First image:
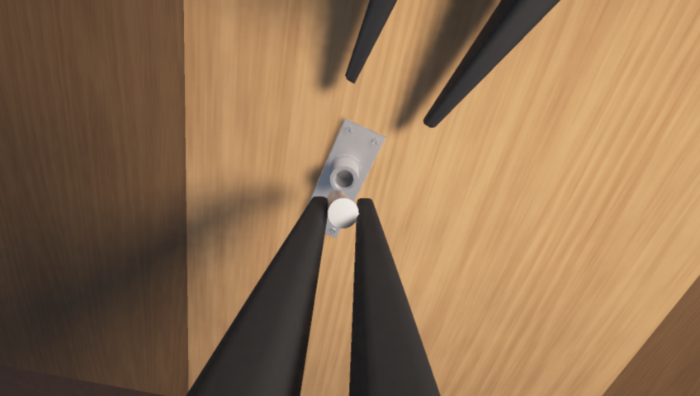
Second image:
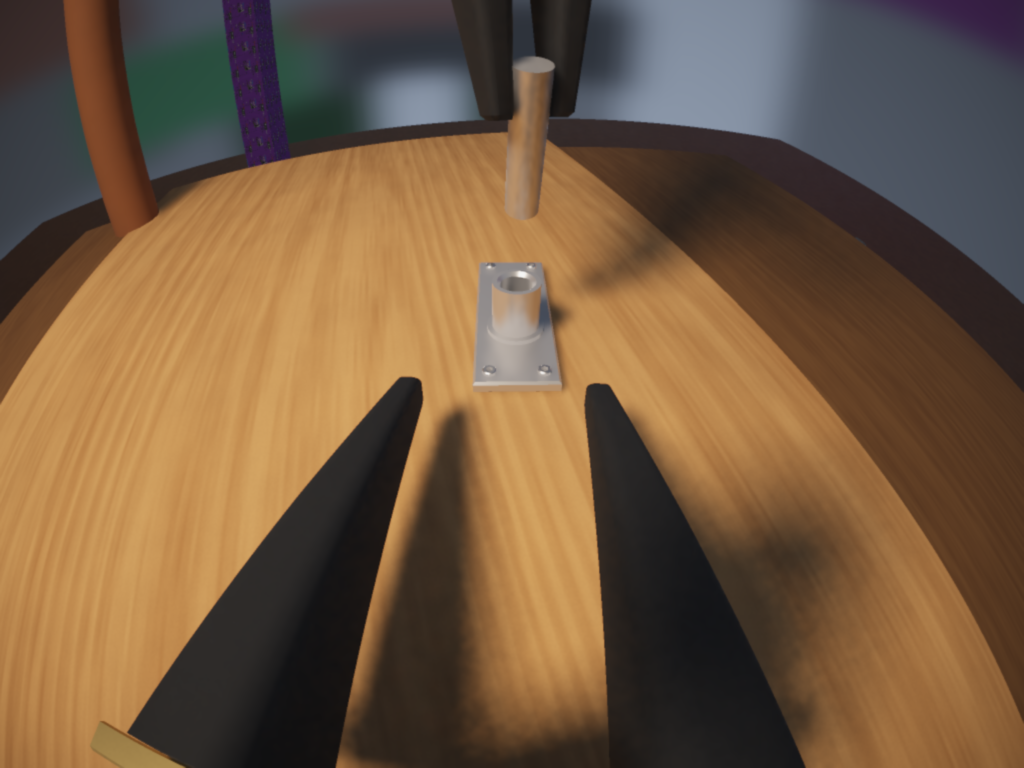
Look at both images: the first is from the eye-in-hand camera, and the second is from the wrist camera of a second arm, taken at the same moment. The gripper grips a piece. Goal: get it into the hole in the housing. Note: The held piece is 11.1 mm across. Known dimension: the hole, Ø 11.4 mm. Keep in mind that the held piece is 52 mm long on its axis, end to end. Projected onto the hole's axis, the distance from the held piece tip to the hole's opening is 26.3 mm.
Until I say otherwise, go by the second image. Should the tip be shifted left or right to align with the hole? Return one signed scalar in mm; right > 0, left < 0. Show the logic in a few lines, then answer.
Tip at (521, 208), hole at (516, 281)
Gap along the axis ≈ 26.3 mm
Pushed straight in, it lands at (519, 276)
Its miss has a component of 2.8 px right
Scale that way ≈ 2.82 px/mm
Offset = 2.8 / 2.82 = 1.0 mm
Answer: -1.0

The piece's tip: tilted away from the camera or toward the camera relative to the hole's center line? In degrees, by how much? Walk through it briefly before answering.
If it were straight, the piece would be seen about 68° from end-on
It's seen about 49° from end-on
Its back end leans 68 - 49 = 19° toward the camera, so its tip points away from the camera
Answer: Away, 19 deg

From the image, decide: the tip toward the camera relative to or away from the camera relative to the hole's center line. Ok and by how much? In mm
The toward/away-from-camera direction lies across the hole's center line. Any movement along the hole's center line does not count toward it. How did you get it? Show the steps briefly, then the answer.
The second image: tip at (521, 208), hole at (516, 281)
The first image: tip at (337, 200), hole at (344, 179)
Let g be the gap along the axis, d the offset away from the second image's camera, and s the offset to the right in the second image
s ≈ 1.0 mm
In the second image it looks 24.3 mm out along the axis: 0.86 g + 0.51 d = 24.3
In the first image it looks 11.5 mm out along the axis: 0.34 g + 0.9 d - 0.29 s = 11.5
Solving: g = 26.4 mm, d = 3.1 mm
Answer: Away, 3.1 mm
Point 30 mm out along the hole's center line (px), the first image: (341, 199)
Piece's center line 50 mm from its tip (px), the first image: (342, 212)
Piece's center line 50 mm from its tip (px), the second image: (532, 71)
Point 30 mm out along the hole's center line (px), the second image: (518, 201)
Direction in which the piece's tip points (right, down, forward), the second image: [-0.05, 0.46, 0.89]
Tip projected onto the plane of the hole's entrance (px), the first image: (340, 183)

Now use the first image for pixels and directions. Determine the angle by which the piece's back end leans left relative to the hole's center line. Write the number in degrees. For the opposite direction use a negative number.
-4
